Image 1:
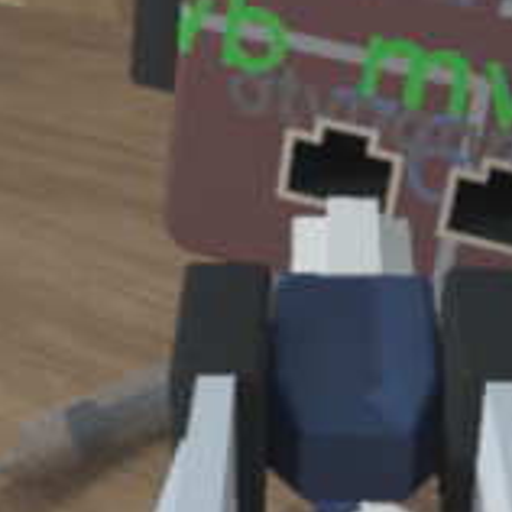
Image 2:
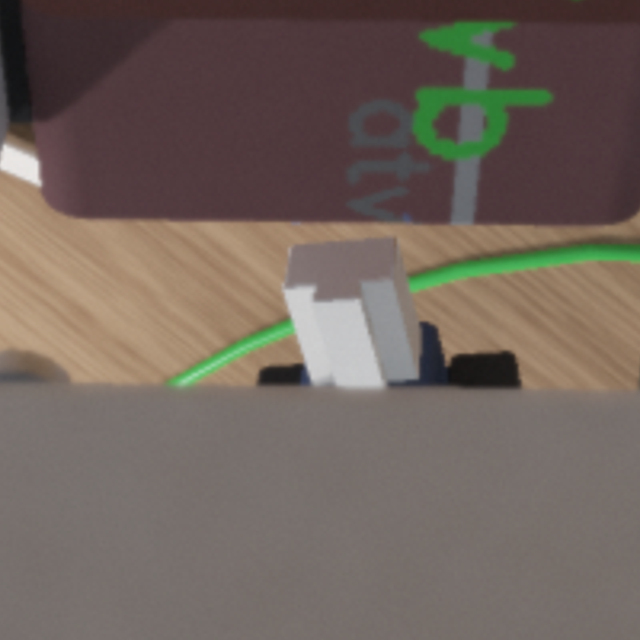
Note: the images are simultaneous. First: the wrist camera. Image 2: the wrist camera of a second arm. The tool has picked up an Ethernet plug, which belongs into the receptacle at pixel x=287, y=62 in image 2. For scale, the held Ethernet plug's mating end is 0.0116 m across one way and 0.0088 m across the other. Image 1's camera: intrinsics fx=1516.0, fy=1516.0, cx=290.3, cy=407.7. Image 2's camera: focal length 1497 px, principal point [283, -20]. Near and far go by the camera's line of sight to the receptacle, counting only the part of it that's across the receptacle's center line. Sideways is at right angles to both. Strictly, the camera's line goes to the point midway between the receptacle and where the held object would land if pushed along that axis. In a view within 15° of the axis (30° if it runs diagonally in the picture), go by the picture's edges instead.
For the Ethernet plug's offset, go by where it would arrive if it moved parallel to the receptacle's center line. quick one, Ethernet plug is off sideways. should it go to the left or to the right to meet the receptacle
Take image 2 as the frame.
to the left
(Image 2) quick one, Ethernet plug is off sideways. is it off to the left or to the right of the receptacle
to the right
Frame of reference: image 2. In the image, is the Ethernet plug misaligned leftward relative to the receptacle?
No
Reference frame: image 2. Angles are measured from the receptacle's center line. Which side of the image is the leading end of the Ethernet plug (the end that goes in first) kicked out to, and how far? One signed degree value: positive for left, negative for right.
14°
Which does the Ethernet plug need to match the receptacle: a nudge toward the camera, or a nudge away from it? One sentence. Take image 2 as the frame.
It needs a nudge away from the camera.
